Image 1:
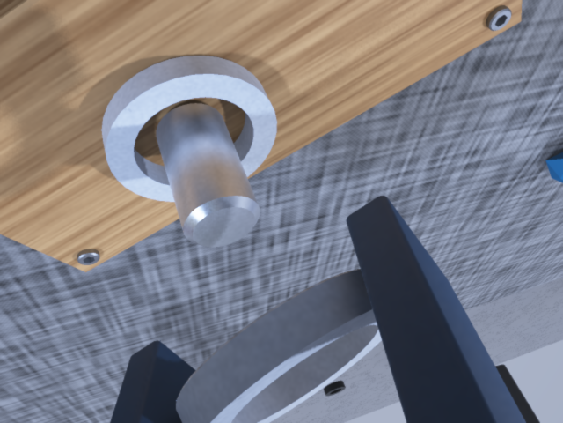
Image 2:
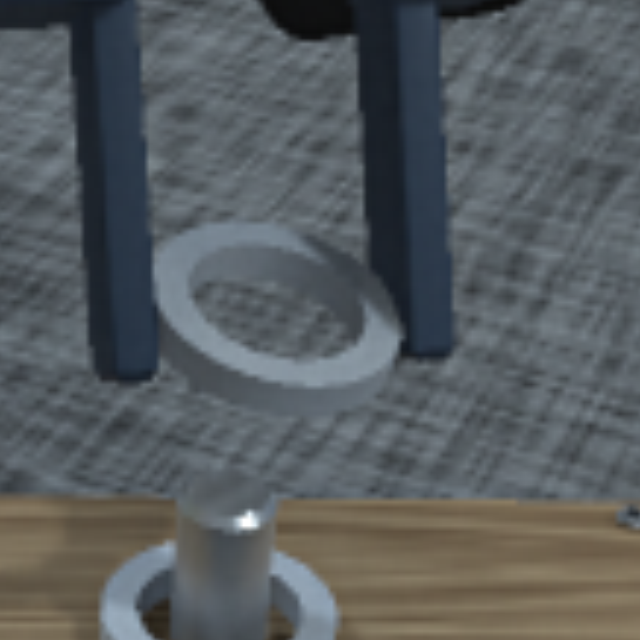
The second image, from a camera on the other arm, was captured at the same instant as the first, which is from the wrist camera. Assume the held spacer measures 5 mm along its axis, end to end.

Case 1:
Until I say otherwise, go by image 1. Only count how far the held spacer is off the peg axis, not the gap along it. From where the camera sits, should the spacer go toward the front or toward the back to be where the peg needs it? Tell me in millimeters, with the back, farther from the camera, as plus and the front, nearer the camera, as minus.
+3 mm
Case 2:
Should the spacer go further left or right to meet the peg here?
left
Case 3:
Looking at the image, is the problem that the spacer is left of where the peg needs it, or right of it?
It's right of it.
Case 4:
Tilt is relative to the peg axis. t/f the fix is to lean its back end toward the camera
true
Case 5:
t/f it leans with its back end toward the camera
false
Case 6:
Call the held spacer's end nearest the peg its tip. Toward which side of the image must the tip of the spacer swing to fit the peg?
Right
